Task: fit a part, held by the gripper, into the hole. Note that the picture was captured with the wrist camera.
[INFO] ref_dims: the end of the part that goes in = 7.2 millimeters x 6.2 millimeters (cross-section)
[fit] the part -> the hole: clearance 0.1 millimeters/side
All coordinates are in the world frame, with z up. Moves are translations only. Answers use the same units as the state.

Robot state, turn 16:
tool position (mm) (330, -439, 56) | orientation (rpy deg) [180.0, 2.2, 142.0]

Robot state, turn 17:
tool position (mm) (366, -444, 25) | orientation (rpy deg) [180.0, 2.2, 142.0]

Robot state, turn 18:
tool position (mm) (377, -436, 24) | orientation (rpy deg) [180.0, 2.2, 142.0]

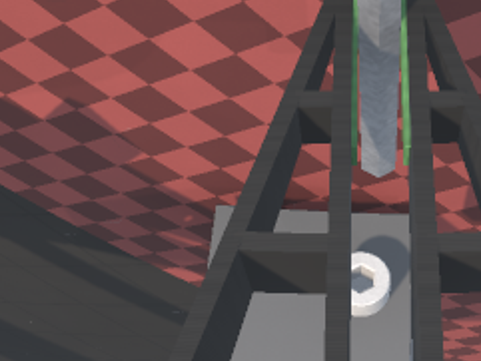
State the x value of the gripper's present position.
377 mm

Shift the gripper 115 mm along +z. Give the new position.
(377, -436, 139)
